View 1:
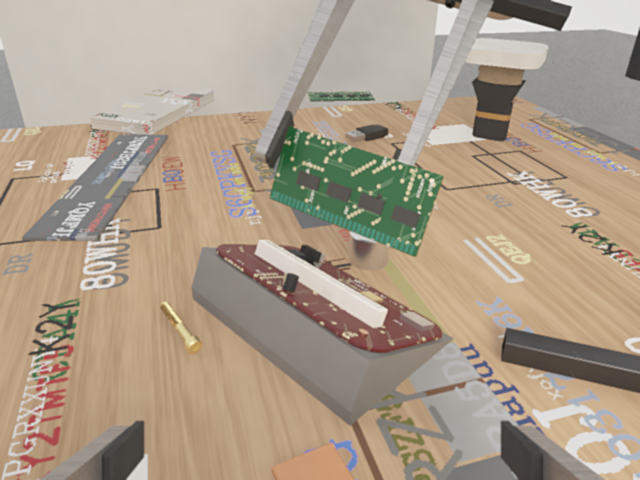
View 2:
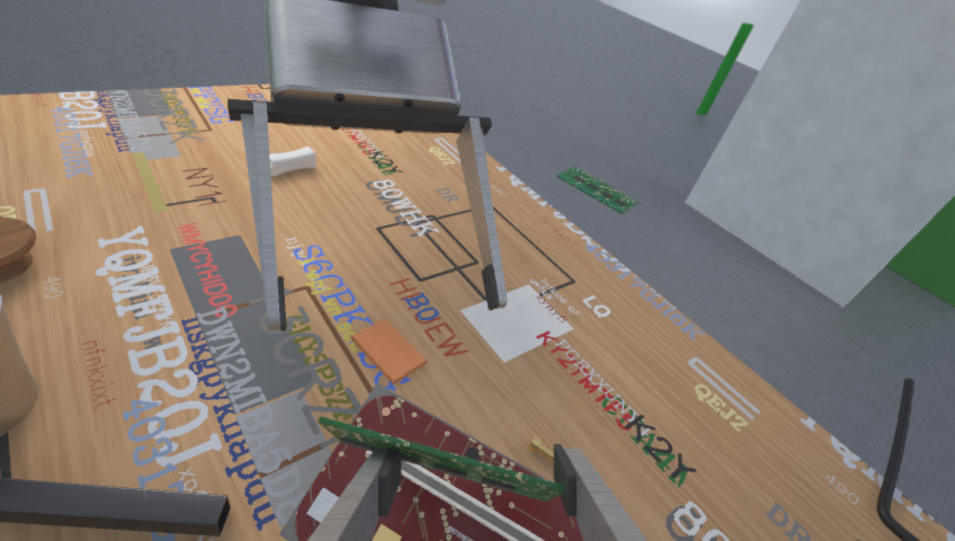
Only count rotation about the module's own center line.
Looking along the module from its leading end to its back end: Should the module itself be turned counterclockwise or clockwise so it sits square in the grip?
Clockwise
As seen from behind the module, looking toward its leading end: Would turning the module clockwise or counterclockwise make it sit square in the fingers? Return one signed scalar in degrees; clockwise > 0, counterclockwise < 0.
-15
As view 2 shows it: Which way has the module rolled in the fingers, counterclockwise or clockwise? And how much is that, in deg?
Clockwise, 15 degrees
